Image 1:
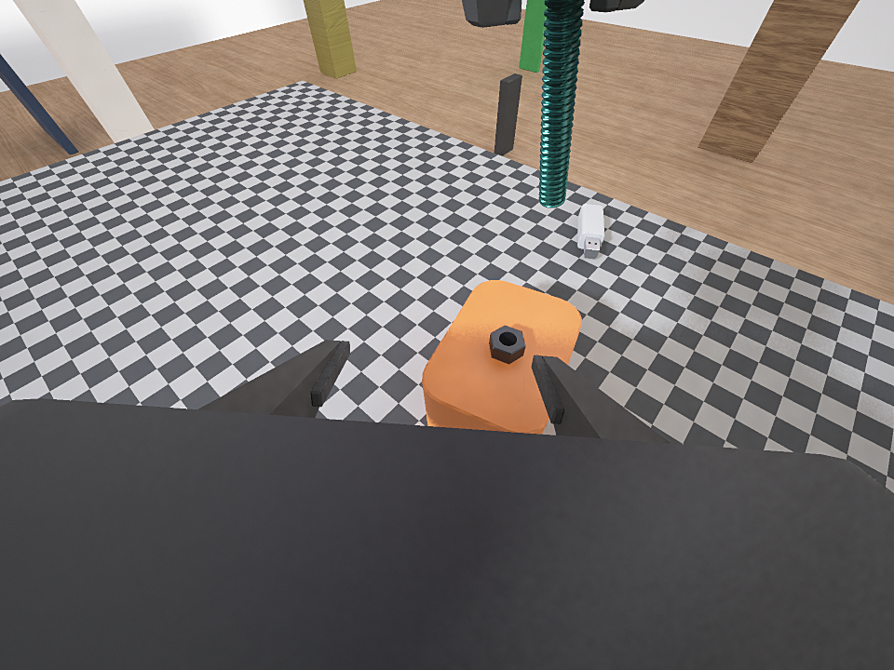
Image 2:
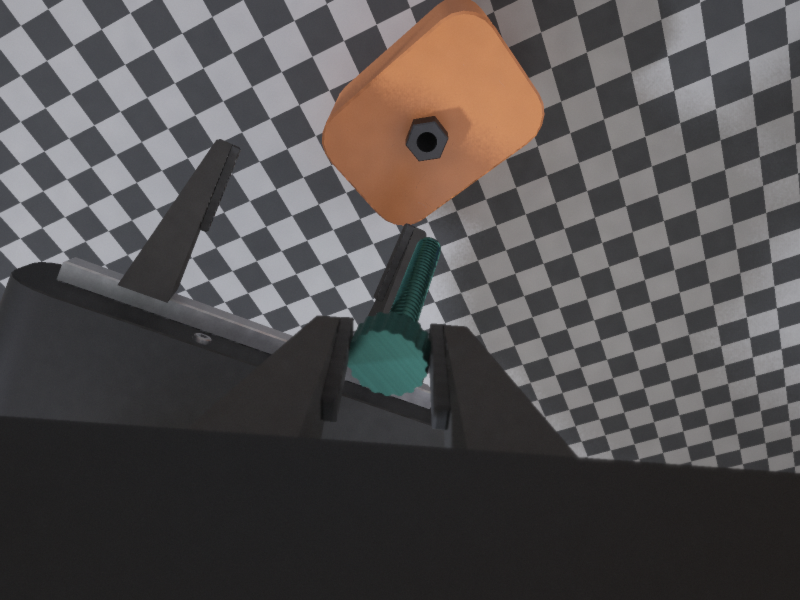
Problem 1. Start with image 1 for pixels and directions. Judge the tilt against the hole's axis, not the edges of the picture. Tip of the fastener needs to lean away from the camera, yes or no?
No
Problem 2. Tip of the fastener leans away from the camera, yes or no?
Yes
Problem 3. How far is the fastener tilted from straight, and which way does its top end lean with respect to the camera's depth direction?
6 degrees, top end toward the camera
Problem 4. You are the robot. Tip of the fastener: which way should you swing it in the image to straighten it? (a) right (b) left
b
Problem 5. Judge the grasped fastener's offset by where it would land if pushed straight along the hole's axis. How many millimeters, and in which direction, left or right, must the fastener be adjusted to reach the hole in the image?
4 mm, left
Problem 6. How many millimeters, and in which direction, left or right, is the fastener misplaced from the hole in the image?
4 mm, right
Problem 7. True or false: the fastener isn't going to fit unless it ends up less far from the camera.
False
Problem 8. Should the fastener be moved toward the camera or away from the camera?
away from the camera
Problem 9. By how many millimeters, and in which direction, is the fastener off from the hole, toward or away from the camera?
5 mm toward the camera
